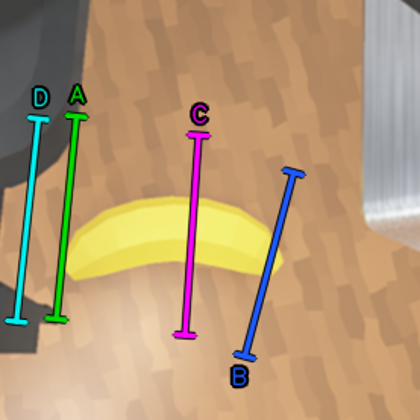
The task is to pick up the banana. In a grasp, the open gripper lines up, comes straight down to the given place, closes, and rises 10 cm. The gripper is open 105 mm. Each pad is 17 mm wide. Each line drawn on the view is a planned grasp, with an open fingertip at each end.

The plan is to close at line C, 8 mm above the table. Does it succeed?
Yes
